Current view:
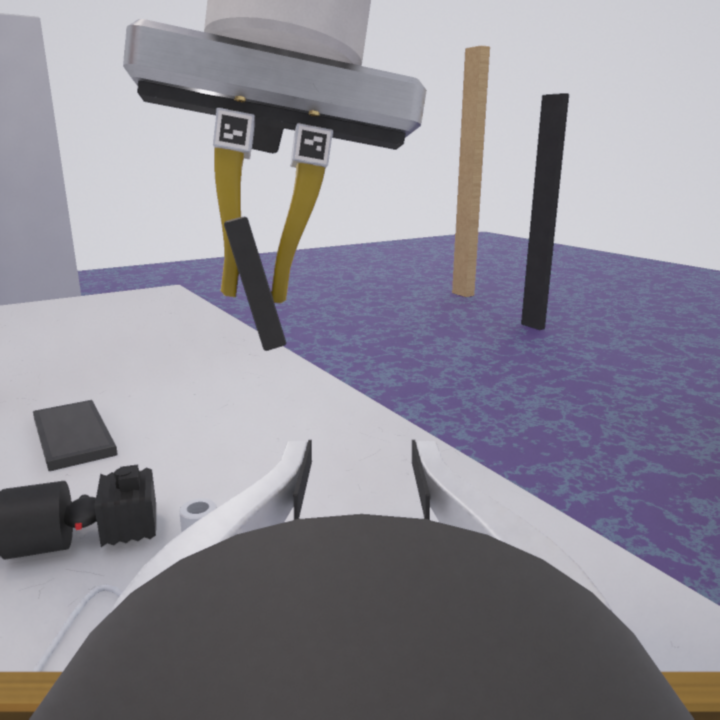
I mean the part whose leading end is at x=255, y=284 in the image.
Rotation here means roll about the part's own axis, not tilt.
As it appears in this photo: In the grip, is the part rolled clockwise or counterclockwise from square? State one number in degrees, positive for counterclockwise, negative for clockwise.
24
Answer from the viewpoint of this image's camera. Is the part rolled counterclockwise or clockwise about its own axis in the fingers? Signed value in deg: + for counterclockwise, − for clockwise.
24
